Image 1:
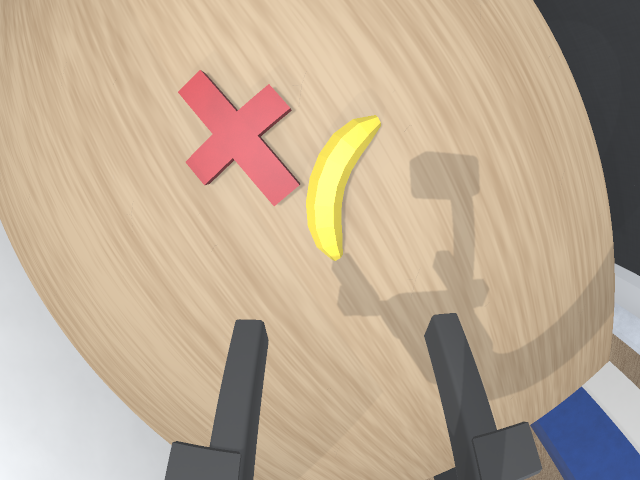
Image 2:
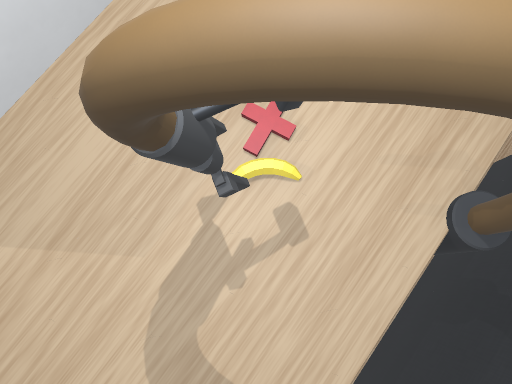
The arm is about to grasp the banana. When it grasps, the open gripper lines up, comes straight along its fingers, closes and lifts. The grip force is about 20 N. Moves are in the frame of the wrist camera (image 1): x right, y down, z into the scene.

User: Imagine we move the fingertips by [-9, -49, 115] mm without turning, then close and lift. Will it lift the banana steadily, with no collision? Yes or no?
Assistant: Yes

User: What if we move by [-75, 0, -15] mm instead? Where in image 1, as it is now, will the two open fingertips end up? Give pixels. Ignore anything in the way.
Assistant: [94, 323] and [228, 339]

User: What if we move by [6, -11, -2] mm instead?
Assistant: [281, 304] and [444, 298]

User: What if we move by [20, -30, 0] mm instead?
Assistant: [318, 253] and [473, 250]

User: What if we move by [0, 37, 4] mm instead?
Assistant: [272, 404] and [415, 399]

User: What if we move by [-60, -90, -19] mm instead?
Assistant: [120, 104] and [271, 78]

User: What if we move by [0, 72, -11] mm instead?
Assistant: [273, 479] and [414, 472]

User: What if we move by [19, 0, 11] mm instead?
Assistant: [316, 324] and [457, 316]
